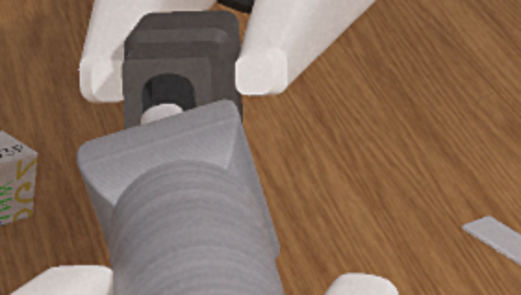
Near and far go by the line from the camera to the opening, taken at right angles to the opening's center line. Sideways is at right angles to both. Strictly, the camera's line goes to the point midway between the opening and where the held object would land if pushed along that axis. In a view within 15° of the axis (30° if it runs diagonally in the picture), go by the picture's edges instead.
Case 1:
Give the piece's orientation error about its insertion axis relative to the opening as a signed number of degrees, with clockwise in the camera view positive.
-13°

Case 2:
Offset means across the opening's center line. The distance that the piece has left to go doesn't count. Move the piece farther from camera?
Yes

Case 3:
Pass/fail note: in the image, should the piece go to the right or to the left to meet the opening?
To the left

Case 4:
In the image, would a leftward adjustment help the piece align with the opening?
Yes

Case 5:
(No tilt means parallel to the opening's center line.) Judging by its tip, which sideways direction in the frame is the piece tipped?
Left

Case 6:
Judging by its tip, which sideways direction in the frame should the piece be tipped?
Right

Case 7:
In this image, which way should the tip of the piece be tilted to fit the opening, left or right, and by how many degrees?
Right, 14 degrees
